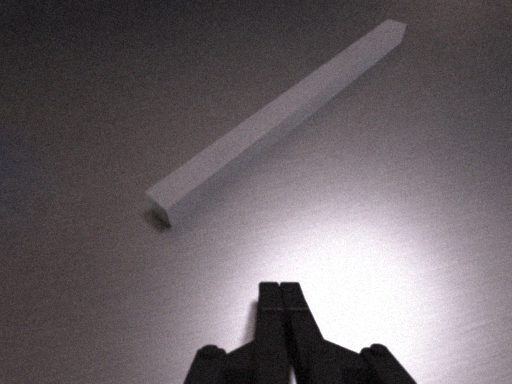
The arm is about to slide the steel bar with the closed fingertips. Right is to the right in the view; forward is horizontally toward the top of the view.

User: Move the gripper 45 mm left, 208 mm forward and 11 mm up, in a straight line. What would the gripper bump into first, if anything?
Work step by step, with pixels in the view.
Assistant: Path of the gripper's tip: [279, 300] to [209, 30]
Height above the table: 6 mm to 17 mm
After 69 mm, a finger hits the steel bar at [231, 159].
Answer: The steel bar

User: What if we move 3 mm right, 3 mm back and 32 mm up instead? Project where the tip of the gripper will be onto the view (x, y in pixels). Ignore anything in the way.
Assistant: [293, 272]
